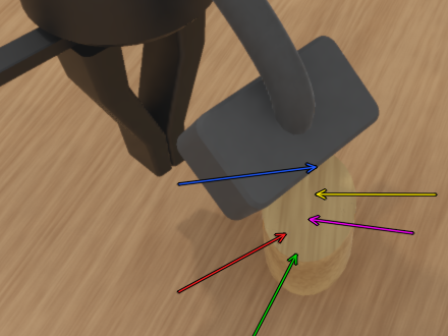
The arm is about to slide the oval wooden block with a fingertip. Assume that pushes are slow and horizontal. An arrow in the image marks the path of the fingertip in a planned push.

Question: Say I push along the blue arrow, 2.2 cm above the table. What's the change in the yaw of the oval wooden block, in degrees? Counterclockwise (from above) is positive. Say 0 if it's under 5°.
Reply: -45

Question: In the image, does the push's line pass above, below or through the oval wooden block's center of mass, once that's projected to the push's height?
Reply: Above it

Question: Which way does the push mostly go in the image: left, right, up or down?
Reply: right
